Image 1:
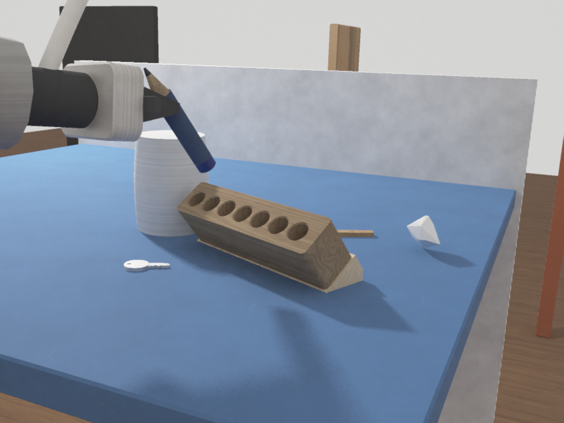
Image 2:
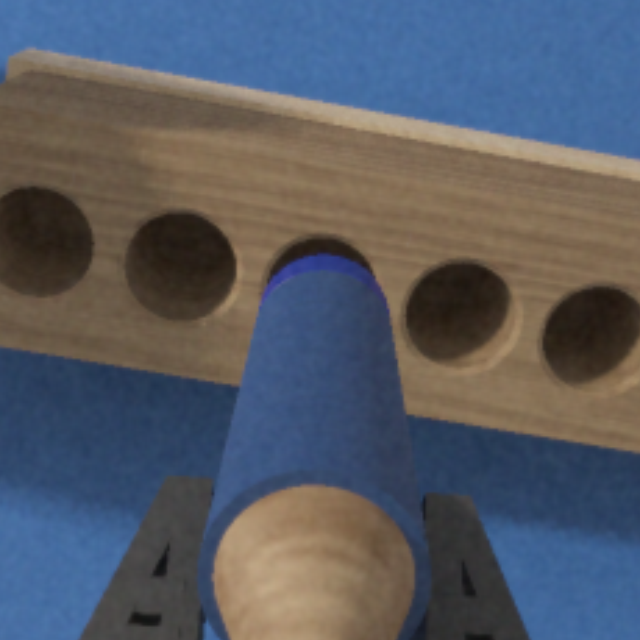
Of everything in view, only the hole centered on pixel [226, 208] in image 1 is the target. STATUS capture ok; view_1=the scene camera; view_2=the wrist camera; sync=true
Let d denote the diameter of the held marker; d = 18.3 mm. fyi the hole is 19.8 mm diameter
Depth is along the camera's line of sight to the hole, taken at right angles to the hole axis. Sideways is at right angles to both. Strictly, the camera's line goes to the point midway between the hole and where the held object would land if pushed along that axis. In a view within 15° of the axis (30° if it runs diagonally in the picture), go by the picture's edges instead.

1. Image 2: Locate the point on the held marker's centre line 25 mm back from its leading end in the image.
(322, 368)
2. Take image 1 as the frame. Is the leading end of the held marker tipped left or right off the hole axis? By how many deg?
1° left
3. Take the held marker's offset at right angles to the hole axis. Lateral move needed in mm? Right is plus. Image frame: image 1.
-8 mm
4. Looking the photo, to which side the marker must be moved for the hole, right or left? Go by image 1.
Left
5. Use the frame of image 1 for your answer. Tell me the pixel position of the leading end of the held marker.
(207, 167)
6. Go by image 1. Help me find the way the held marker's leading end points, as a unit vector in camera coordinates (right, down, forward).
[0.42, 0.71, 0.56]
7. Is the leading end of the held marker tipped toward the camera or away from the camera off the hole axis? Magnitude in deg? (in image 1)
2° toward
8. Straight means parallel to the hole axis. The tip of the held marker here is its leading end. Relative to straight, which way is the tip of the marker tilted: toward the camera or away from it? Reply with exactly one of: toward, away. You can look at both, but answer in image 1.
toward
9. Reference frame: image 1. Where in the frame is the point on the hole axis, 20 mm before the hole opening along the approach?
(216, 194)
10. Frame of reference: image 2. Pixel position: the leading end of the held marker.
(323, 317)
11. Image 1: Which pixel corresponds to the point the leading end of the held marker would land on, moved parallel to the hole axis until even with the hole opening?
(230, 201)
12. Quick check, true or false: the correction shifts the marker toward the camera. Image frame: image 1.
True
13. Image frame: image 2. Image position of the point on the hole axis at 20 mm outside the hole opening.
(323, 326)
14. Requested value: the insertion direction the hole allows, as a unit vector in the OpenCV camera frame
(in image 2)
[-0.02, -0.32, 0.95]
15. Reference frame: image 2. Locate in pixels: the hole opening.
(321, 293)
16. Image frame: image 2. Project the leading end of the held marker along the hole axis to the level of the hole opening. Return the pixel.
(320, 241)
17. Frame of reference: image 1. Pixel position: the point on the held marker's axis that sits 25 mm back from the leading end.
(194, 146)
